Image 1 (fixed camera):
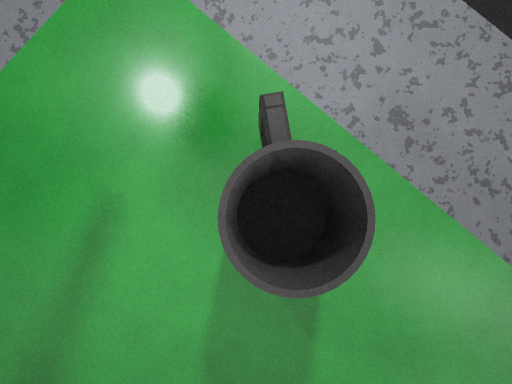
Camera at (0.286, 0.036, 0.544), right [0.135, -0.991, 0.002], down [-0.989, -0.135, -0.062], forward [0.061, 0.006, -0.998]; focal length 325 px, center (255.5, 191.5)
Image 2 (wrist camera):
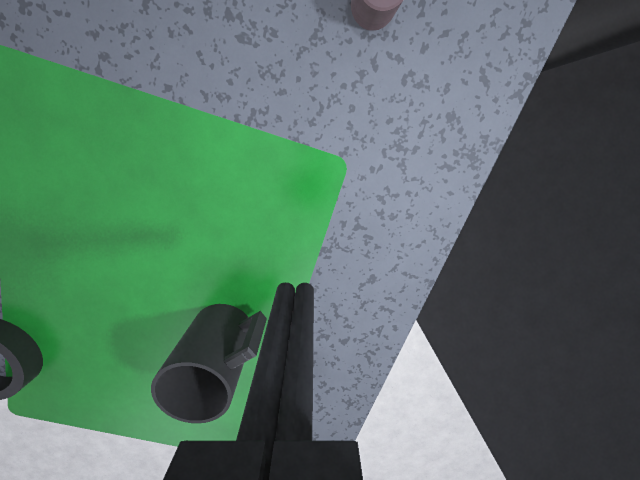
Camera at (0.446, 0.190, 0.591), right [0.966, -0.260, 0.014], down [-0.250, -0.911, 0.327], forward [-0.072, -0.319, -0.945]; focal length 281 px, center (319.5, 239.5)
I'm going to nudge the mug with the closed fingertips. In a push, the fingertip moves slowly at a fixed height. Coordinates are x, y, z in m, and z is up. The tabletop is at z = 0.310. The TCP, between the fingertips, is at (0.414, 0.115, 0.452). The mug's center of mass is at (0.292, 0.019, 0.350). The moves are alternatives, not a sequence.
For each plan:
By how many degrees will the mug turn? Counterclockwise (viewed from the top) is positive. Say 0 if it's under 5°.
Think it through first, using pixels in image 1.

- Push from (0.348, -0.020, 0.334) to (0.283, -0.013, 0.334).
Center of mass: (284, 205)
Path: (351, 129) to (329, 227)
Looking along the push, its line passes 0.033 m left of the center of mass.
Pushing on the left turns it clockwise.
Answer: -31

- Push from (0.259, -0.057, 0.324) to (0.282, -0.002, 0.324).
Center of mass: (284, 205)
Path: (386, 270) to (309, 224)
Looking along the push, its line passes 0.001 m left of the center of mass.
That leaves almost no lever to turn it.
Answer: 0

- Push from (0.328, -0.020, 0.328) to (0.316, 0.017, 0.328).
Center of mass: (284, 205)
Path: (345, 161) to (289, 171)
Looking along the push, its line passes 0.022 m right of the center of mass.
Pushing on the right turns it counterclockwise.
Answer: 22

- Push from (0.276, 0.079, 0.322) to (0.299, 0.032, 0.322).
Center of mass: (284, 205)
Path: (190, 218) to (262, 194)
Looking along the push, its line passes 0.012 m left of the center of mass.
Pushing on the left turns it clockwise.
Answer: -24

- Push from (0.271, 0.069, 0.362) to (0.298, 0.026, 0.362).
Center of mass: (284, 205)
Path: (193, 230) to (274, 192)
Looking along the push, its line passes 0.009 m left of the center of mass.
Pushing on the left turns it clockwise.
Answer: -21
